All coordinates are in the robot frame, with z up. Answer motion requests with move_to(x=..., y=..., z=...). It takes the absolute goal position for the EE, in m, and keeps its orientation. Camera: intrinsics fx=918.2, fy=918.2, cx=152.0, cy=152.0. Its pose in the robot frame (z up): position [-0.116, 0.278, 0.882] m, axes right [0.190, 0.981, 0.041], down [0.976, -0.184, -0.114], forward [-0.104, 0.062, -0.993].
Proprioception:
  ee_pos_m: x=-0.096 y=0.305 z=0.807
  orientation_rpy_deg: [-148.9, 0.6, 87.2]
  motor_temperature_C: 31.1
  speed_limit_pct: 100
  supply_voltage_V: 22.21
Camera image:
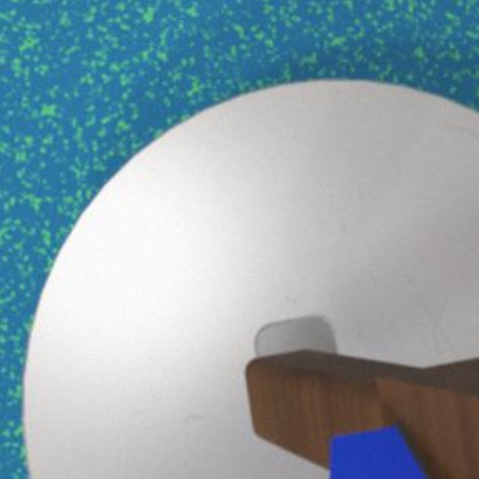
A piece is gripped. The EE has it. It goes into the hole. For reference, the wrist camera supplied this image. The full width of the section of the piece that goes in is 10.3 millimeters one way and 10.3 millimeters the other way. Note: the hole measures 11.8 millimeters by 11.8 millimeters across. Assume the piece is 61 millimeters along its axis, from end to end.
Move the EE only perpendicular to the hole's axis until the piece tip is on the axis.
move_to(x=-0.097, y=0.311, z=0.807)

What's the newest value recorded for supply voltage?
22.21 V
